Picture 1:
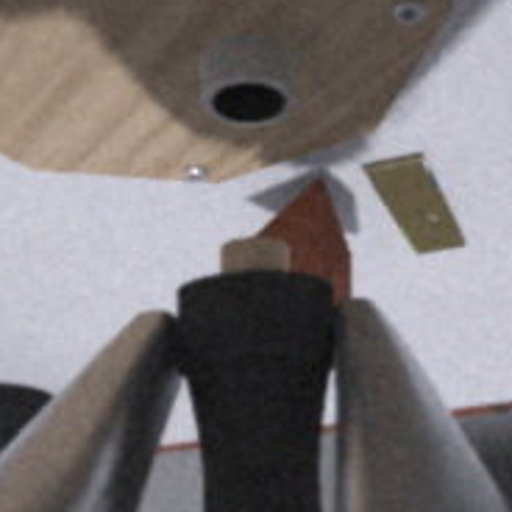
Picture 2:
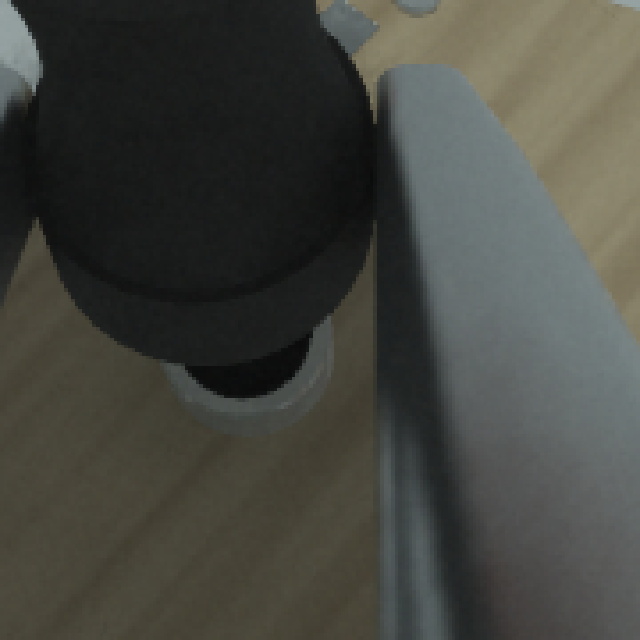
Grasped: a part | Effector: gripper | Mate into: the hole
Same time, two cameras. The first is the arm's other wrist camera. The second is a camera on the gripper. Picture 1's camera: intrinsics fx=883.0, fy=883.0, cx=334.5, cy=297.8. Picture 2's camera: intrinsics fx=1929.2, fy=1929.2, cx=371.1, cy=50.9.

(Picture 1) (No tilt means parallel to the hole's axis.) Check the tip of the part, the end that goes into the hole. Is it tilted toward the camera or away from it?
Toward the camera
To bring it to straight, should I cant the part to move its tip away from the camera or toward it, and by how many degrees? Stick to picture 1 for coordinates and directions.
Tip away from the camera, 6°
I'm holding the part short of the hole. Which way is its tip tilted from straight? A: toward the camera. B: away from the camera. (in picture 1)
A
